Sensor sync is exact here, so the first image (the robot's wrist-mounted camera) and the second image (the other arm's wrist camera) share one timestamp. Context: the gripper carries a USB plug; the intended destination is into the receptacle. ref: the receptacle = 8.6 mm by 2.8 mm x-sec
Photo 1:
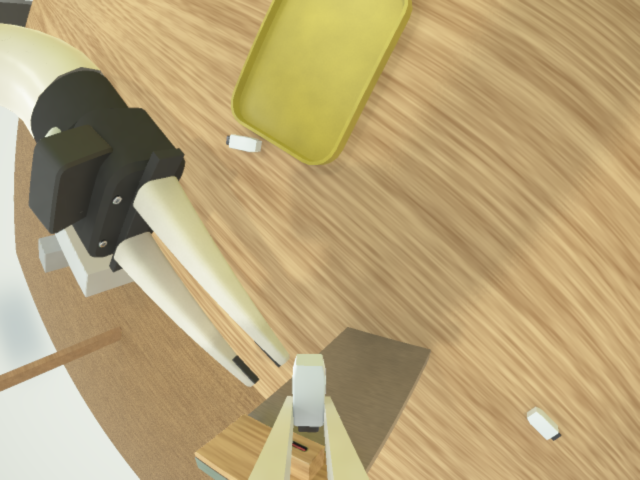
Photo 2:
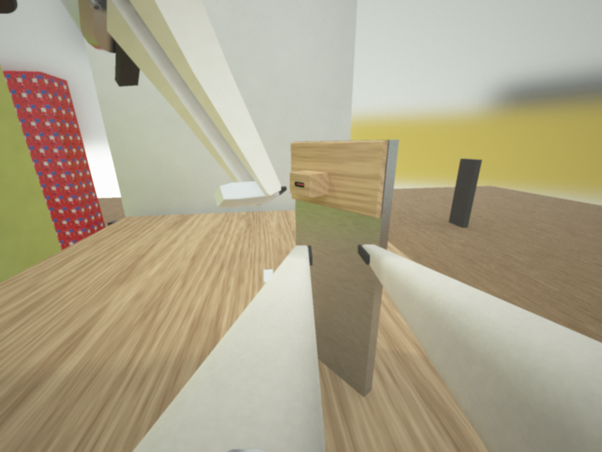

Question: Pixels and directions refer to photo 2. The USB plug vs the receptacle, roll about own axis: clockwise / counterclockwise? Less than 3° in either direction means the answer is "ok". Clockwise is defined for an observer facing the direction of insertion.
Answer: Counterclockwise

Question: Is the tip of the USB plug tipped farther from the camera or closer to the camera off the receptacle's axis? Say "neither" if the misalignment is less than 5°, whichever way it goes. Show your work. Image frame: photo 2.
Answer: Tip at [282, 190]
30 mm back along its center line: [231, 195]
If it were straight, that would be at [232, 197]
The difference has a component of 0.0 px farther from the camera
At about 0.93 px/mm, that's 0.0 / 0.93 = 0.0 mm
Its rear end leans asin(0.0 / 30) = 0° that way
So: neither

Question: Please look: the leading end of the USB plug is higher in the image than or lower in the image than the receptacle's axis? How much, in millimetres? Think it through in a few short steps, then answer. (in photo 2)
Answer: Tip at [282, 190], receptacle at [299, 184]
Gap along the axis ≈ 9.4 mm
Pushed straight in, it lands at [296, 188]
Its miss has a component of 3.7 px down in the image
Scale that way ≈ 1.81 px/mm
Offset = 3.7 / 1.81 = 2.0 mm
So: Lower, 2.0 mm

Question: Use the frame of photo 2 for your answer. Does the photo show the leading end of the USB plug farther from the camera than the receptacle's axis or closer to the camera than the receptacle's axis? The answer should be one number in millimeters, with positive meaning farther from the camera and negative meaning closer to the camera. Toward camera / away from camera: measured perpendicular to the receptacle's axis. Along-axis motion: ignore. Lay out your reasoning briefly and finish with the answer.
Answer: Photo 2: tip at [282, 190], receptacle at [299, 184]
Photo 1: tip at [308, 430], receptacle at [298, 446]
Let g be the gap along the axis, d the offset away from photo 2's camera, and s the offset downward in photo 2
s ≈ 2.1 mm
In photo 2 it looks 9.3 mm out along the axis: 0.76 g + 0.64 d - 0.01 s = 9.3
In photo 1 it looks 3.9 mm across the axis (right is positive): 0.93 d + 0.36 s = 3.9
Solving: g = 9.4 mm, d = 3.4 mm
So: 3.4

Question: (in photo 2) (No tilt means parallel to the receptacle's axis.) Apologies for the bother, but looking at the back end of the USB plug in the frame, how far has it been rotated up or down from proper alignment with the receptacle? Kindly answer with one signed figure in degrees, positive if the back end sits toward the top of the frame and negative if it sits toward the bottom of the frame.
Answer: +2°

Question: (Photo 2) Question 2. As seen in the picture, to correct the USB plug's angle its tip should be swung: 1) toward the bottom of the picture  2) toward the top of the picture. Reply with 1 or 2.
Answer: 2
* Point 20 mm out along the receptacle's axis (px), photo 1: [298, 412]
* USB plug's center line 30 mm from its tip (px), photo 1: [309, 374]
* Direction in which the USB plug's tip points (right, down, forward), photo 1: [-0.03, 0.96, 0.29]
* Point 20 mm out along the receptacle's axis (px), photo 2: [269, 188]
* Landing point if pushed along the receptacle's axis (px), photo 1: [307, 445]
